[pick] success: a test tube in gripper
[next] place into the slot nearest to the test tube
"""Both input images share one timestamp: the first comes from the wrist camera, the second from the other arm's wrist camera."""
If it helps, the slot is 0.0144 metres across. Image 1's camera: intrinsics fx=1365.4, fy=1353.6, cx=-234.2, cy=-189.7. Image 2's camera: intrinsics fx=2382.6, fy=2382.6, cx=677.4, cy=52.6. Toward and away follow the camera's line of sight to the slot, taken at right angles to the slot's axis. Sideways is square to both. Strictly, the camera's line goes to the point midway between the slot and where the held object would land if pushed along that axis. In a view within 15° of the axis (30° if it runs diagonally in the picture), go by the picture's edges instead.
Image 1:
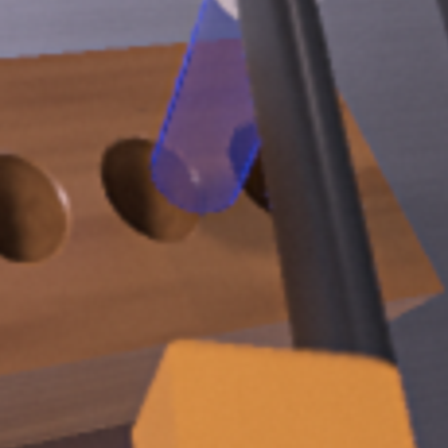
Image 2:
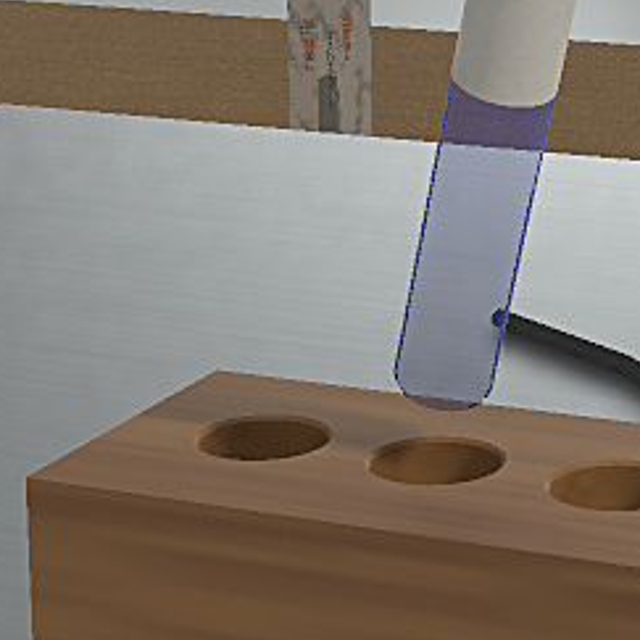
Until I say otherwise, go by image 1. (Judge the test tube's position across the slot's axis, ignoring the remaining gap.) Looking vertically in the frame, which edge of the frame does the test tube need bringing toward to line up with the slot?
The top edge

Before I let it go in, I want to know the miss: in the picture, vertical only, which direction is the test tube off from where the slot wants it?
Down

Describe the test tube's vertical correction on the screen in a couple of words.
Move it up

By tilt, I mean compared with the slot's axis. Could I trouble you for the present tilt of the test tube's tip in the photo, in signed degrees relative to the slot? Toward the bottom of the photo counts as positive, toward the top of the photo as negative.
+16°

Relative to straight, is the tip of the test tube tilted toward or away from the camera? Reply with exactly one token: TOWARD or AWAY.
AWAY

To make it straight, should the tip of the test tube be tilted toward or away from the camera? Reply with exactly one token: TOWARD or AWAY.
TOWARD
